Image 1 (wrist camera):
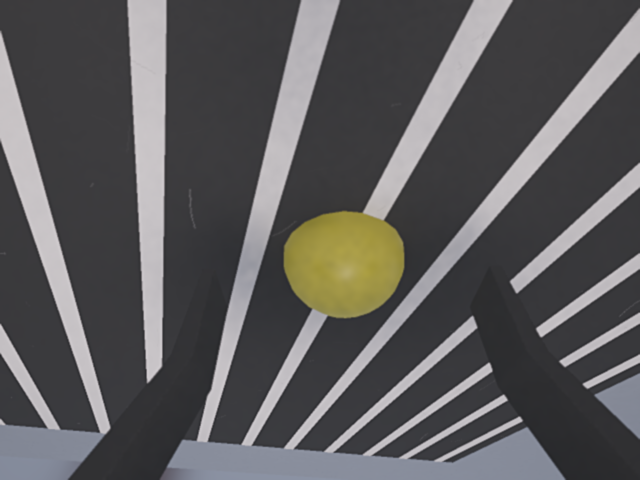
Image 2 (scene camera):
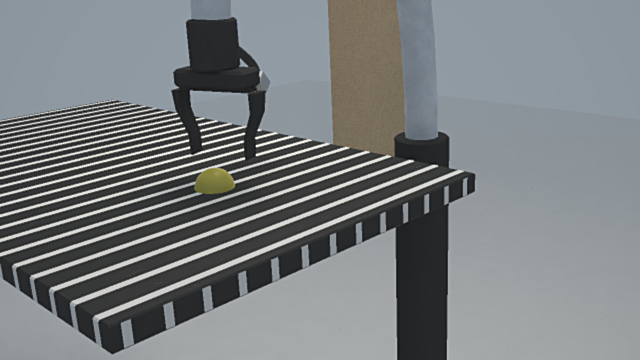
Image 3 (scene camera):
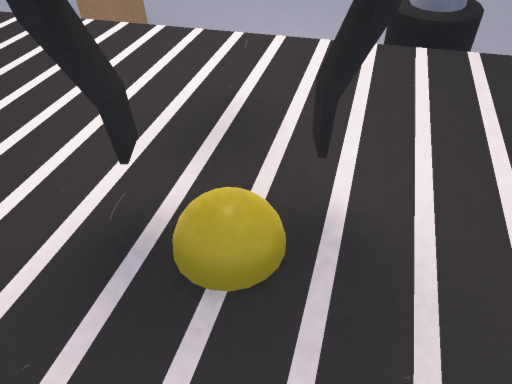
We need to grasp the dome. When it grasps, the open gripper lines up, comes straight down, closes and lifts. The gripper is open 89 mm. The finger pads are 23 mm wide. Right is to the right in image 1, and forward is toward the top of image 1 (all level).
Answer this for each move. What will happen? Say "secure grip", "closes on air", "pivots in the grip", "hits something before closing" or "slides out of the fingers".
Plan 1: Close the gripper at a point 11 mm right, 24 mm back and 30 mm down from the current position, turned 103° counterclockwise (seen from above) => secure grip
